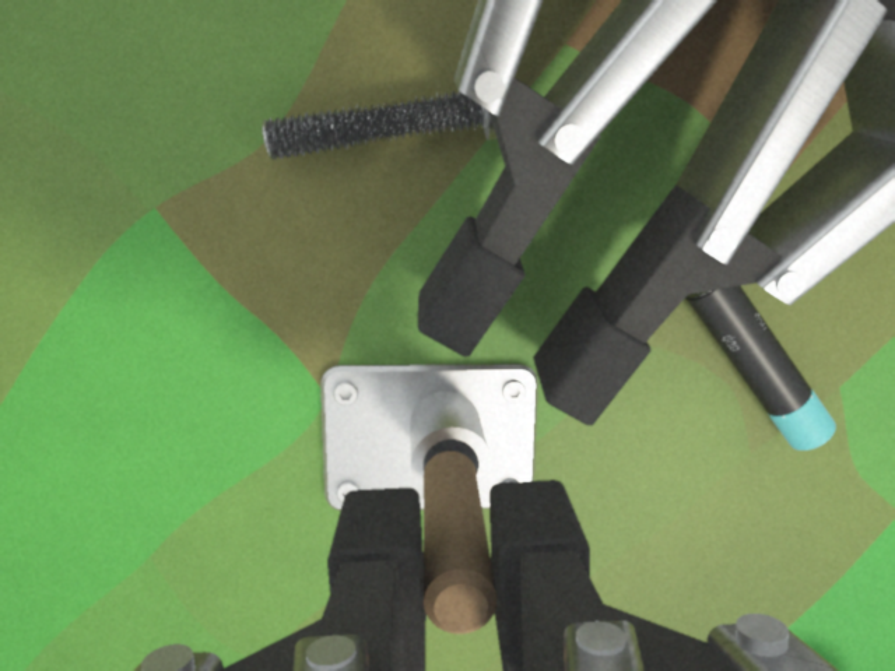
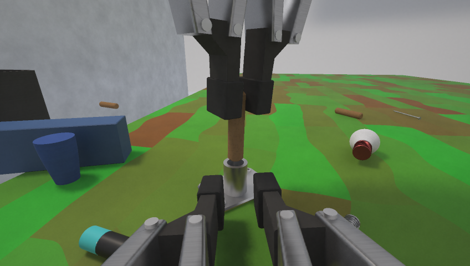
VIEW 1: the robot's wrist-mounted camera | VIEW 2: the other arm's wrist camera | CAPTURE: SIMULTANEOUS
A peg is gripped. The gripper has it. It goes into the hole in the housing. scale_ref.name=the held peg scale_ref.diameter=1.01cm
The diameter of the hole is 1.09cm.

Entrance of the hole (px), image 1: (451, 465)
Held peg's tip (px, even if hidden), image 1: (449, 473)
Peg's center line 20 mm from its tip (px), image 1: (454, 524)
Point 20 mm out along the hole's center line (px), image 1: (458, 516)
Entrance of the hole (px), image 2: (235, 162)
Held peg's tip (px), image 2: (235, 158)
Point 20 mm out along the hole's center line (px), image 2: (235, 132)
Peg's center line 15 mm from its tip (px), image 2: (236, 137)
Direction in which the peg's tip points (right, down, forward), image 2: [-0.03, 0.94, 0.34]
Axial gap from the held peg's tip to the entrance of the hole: 1.9 mm
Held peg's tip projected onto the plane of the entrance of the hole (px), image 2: (235, 161)
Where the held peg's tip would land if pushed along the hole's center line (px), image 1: (449, 468)
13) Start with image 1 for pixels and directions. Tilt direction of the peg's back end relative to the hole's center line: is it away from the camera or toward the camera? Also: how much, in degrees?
1° toward
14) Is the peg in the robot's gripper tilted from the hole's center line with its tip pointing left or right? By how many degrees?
1° right
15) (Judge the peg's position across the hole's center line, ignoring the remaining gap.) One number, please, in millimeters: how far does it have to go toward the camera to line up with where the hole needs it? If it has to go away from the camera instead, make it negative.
+0.6 mm
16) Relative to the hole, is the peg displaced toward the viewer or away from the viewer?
Away from the viewer
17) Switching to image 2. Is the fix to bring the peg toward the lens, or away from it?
Toward the lens, 0.8 mm.
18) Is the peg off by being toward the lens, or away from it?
Away from the lens, 0.8 mm.
